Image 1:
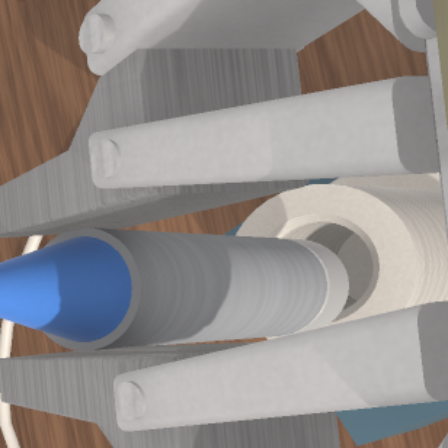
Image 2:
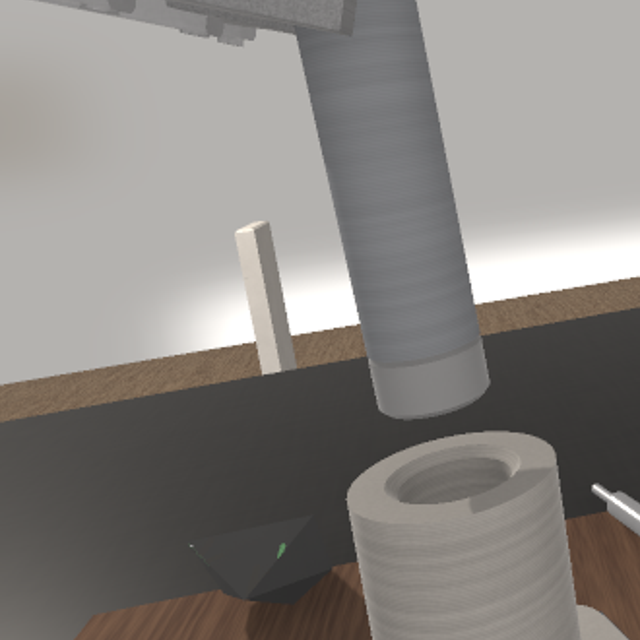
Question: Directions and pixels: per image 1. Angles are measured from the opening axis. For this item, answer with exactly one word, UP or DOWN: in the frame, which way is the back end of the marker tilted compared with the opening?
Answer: UP
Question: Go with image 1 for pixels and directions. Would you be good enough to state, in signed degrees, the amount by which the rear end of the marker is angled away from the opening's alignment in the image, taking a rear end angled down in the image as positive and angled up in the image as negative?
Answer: -2°
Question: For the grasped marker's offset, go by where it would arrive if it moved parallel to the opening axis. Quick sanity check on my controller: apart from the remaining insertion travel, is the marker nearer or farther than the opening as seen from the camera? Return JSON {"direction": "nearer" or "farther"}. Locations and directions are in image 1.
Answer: {"direction": "nearer"}
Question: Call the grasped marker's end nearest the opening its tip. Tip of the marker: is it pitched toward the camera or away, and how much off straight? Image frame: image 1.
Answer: Away, 2°
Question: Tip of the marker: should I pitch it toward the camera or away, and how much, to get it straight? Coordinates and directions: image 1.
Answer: Toward, 2°
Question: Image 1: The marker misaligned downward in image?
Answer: Yes
